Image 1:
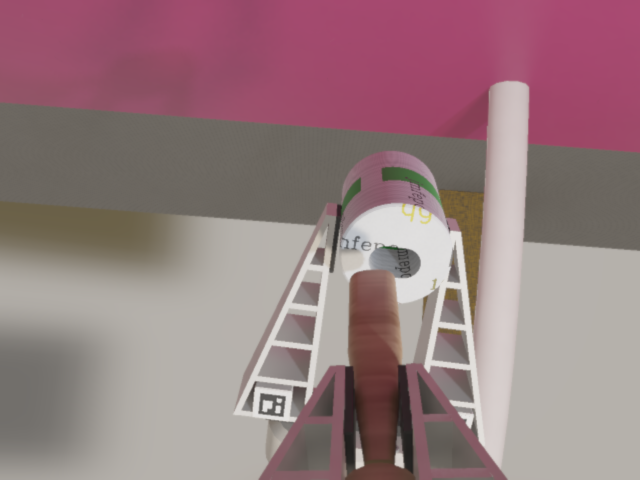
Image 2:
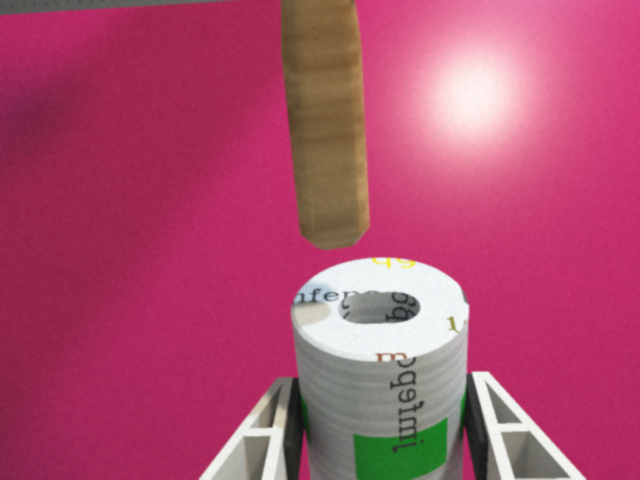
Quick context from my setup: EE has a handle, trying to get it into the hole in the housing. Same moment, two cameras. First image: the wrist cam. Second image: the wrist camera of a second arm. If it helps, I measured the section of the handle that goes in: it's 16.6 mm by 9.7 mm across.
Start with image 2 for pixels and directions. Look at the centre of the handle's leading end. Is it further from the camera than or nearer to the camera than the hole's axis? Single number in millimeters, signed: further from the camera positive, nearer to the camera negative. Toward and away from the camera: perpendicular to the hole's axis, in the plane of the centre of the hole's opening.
2.7
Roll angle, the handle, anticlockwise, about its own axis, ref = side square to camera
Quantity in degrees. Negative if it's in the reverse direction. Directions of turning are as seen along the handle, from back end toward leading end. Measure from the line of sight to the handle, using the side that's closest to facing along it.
8
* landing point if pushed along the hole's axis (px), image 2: [340, 303]
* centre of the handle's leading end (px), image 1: [372, 276]
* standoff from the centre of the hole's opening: 17.4 mm
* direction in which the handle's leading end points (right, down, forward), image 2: [0.08, 0.87, 0.48]
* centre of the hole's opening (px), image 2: [378, 307]
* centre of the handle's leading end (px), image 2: [335, 242]
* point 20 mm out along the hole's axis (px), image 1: [397, 289]
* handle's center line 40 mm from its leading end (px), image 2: [323, 75]
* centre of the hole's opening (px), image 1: [394, 262]
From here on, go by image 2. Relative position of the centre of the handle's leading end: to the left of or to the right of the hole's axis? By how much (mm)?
left, 9.4 mm
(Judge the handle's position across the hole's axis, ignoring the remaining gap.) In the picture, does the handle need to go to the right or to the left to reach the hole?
It needs to go to the right.
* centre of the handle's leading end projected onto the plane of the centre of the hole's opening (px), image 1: [371, 253]
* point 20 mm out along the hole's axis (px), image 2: [375, 236]
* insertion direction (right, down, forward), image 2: [0.08, 0.87, 0.48]
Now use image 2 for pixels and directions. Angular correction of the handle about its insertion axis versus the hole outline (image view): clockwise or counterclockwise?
clockwise
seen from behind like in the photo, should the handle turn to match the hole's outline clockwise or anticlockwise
clockwise
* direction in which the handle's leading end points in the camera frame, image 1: [0.05, -0.45, 0.89]
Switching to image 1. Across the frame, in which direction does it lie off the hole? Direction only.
left
